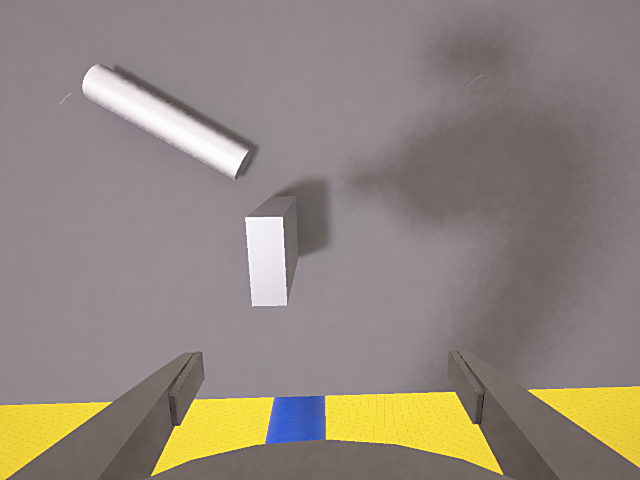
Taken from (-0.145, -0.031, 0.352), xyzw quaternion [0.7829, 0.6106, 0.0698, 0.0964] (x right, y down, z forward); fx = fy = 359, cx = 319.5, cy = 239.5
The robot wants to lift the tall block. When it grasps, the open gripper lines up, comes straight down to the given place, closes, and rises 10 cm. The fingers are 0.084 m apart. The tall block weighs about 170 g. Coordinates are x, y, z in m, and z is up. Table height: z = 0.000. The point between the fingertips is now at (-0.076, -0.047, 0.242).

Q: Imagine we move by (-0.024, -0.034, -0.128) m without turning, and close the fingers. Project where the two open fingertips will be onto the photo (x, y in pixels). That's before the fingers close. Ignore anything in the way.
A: (206, 237) and (329, 236)

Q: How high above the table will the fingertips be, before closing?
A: 0.114 m

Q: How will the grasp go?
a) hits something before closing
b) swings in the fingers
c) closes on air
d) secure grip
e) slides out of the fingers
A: d

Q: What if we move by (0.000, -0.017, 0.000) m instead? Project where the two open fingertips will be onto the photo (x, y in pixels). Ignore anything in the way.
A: (157, 375) and (398, 373)

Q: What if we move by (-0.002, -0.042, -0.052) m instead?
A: (156, 319) and (326, 317)

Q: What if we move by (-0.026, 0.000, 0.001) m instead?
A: (177, 298) and (435, 296)

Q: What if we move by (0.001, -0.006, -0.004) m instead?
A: (192, 364) and (426, 362)
